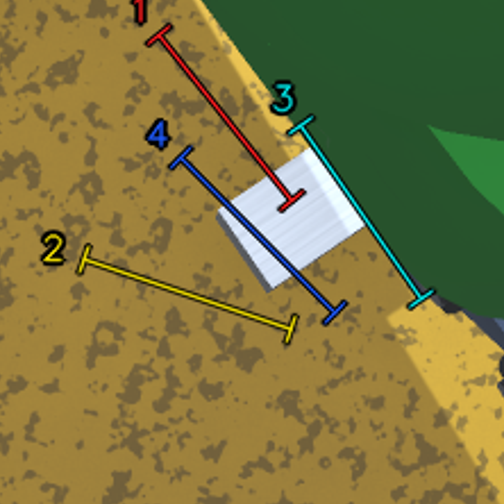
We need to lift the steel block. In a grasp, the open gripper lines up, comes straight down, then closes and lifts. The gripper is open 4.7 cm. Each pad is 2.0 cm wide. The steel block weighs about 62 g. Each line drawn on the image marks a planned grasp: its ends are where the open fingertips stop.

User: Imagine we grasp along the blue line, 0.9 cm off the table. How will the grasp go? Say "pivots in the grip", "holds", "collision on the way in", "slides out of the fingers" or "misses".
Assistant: holds
